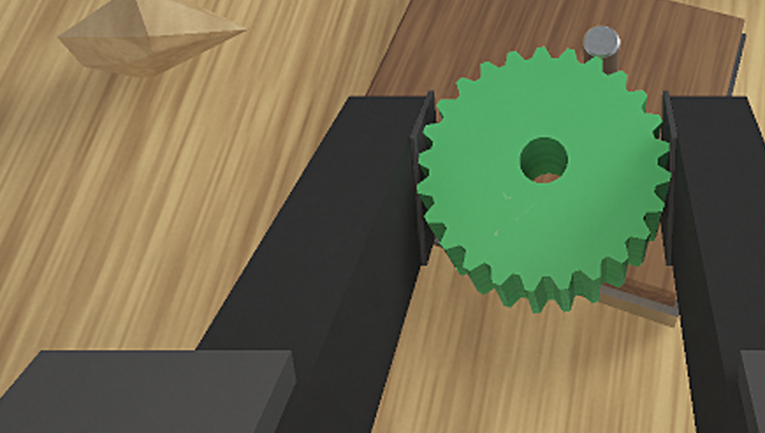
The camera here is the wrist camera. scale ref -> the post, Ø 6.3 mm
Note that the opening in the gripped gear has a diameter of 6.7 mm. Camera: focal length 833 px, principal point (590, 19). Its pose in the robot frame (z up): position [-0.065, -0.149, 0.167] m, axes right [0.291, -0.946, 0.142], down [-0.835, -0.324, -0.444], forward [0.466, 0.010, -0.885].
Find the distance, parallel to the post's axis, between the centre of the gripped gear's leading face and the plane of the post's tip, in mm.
0.4 mm
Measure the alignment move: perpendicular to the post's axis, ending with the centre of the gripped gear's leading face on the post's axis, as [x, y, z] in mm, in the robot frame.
[28.4, 0.0, 0.0]
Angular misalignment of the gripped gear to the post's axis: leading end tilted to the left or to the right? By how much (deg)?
1 deg left
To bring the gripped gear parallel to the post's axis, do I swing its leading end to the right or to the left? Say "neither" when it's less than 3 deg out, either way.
neither
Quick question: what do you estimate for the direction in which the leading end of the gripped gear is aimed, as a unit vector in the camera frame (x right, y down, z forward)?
[0.00, 0.49, 0.87]
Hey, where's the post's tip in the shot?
(601, 40)
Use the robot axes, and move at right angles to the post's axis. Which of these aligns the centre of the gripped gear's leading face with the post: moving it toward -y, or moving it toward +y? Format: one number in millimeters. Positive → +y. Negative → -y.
0.0
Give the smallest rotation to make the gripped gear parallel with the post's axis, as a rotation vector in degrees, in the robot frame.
[-1, 0, 0]
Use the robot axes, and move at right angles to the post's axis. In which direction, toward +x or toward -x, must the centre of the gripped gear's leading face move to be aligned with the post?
+x
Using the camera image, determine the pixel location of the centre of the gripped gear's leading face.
(548, 194)
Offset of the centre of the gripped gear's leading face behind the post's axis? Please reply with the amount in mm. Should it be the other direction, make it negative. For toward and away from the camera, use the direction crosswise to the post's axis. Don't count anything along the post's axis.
-26.4
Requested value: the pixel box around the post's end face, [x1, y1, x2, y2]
[585, 26, 617, 54]
